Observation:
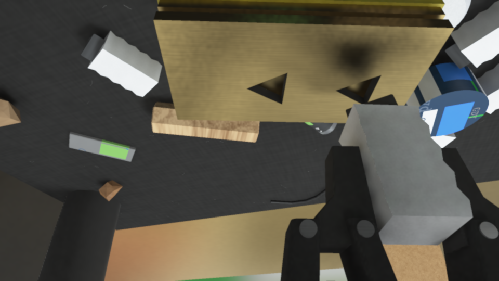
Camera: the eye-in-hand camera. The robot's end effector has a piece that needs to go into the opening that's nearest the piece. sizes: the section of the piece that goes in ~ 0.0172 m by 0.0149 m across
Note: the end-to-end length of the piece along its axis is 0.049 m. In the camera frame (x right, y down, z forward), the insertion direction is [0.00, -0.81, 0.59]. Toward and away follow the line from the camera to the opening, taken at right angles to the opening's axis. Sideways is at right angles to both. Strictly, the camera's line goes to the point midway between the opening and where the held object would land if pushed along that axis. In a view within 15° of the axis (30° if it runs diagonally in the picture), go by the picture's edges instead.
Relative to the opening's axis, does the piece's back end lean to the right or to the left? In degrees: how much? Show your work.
Leading end at (370, 110)
30 mm back along its center line: (395, 175)
If it were straight, that would be at (391, 179)
The difference has a component of 4.9 px to the right
At about 3.37 px/mm, that's 4.9 / 3.37 = 1.5 mm
Its back end leans asin(1.5 / 30) = 3° that way, so its leading end points to the left
Answer: 3° right
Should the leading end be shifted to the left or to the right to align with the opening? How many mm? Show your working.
Leading end at (370, 110), opening at (360, 91)
Gap along the axis ≈ 12.6 mm
Pushed straight in, it lands at (363, 86)
Its miss has a component of 4.1 px to the right
Scale that way ≈ 2.63 px/mm
Offset = 4.1 / 2.63 = 1.6 mm
Answer: 1.6 mm left
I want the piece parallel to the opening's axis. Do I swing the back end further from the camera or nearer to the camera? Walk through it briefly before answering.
Leading end at (370, 110)
30 mm back along its center line: (395, 175)
If it were straight, that would be at (391, 179)
The difference has a component of 3.4 px nearer to the camera
At about 1.4 px/mm, that's 3.4 / 1.4 = 2.4 mm
Its back end leans asin(2.4 / 30) = 5° that way, so its leading end points further from the camera
Answer: Further
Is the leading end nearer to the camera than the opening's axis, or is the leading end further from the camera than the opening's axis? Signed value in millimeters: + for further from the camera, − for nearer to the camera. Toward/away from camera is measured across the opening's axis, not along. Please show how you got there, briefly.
Leading end at (370, 110), opening at (360, 91)
Gap along the axis ≈ 12.6 mm
Pushed straight in, it lands at (363, 86)
Its miss has a component of 3.4 px nearer to the camera
Scale that way ≈ 1.63 px/mm
Offset = 3.4 / 1.63 = 2.1 mm
Answer: -2.1
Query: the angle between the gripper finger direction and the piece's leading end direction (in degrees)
8
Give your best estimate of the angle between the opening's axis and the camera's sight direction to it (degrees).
48
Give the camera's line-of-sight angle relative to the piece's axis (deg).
47
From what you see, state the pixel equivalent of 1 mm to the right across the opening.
2.6
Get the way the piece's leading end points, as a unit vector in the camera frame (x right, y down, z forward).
[0.00, -0.75, 0.66]
